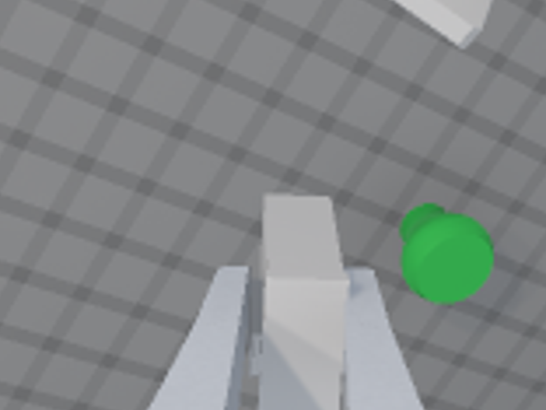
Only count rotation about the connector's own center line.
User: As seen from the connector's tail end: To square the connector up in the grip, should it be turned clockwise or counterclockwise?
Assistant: counterclockwise
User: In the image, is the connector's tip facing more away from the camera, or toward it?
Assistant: away
